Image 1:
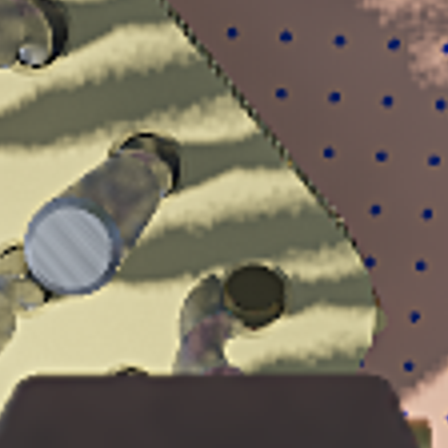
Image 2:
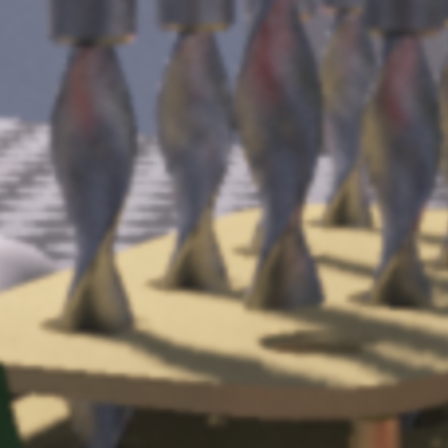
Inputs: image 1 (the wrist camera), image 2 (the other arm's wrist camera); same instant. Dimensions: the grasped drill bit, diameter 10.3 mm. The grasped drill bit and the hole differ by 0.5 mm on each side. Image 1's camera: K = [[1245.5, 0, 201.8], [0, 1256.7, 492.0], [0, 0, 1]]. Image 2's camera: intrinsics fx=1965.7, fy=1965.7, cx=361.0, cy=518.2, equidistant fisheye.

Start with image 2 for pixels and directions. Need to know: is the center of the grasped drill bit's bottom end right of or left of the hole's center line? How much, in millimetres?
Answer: Left, 3.7 mm

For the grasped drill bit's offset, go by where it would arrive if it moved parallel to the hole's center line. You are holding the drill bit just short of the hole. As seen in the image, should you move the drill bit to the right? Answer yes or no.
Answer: Yes

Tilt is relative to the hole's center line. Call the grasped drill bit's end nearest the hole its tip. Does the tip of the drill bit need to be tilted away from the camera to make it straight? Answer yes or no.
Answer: no

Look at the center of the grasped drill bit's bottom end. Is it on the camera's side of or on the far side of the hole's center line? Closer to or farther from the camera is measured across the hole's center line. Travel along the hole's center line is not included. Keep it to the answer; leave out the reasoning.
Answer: Far side

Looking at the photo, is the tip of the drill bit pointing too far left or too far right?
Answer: It's pointing too far right.

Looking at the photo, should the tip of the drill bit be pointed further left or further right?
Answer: It should be pointed further left.
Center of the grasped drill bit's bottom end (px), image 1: [211, 304]
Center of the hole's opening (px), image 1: [254, 299]
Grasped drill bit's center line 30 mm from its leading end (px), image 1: [209, 357]
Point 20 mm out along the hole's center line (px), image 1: [252, 324]
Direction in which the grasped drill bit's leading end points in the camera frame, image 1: [0.02, -0.39, 0.92]
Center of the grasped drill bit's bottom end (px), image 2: [285, 305]
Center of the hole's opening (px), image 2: [317, 342]
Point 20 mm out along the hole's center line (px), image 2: [318, 165]
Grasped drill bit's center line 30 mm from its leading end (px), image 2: [276, 46]
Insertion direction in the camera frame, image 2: [-0.01, 0.95, 0.30]
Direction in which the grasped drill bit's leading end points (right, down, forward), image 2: [0.02, 0.94, 0.35]
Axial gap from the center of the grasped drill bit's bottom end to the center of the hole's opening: 3.0 mm
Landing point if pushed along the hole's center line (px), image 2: [285, 331]
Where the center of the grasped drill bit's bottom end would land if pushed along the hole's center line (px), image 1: [212, 300]

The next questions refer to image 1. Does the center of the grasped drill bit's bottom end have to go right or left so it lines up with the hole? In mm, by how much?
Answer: Right, 7.2 mm

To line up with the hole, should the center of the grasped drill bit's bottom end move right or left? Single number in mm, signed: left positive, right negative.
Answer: -7.2
